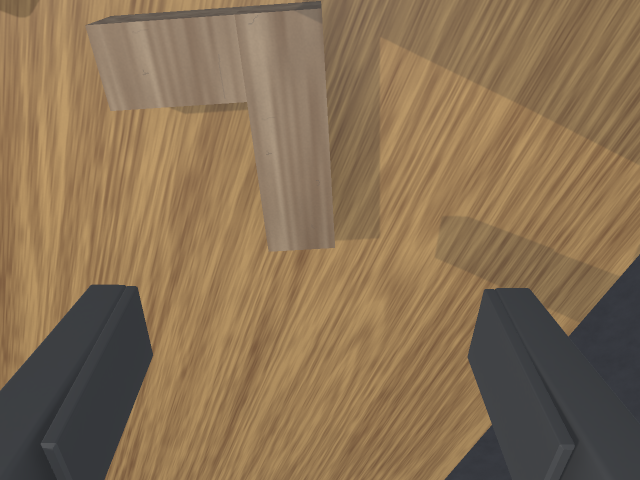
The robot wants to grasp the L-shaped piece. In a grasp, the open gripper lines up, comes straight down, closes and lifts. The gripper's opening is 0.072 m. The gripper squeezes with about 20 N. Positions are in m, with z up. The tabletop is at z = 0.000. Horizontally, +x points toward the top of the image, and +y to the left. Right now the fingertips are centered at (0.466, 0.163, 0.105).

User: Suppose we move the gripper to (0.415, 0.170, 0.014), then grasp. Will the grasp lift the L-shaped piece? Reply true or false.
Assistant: false

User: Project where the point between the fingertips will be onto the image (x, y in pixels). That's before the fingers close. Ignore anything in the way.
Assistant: (298, 270)

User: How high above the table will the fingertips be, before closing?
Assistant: 0.014 m
